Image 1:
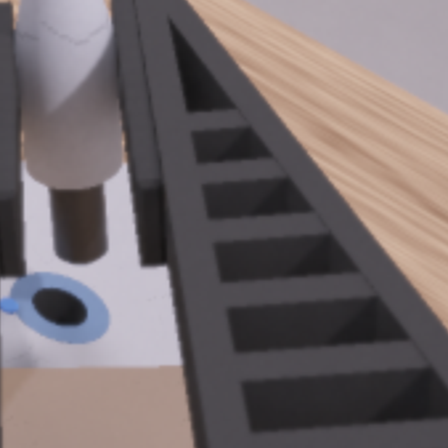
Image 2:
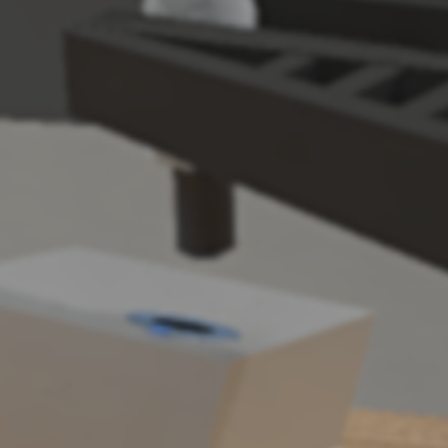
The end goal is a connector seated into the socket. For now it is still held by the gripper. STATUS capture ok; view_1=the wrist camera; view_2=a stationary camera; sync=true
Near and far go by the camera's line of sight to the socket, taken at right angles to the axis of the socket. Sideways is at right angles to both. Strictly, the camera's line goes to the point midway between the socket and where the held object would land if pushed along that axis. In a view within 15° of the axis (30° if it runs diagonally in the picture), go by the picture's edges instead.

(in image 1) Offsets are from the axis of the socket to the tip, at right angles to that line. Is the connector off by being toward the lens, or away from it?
Toward the lens, 1 mm.
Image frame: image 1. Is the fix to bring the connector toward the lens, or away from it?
Away from the lens, 1 mm.
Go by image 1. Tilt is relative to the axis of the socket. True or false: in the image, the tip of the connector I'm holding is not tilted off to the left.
True
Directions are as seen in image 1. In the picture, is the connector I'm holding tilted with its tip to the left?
No
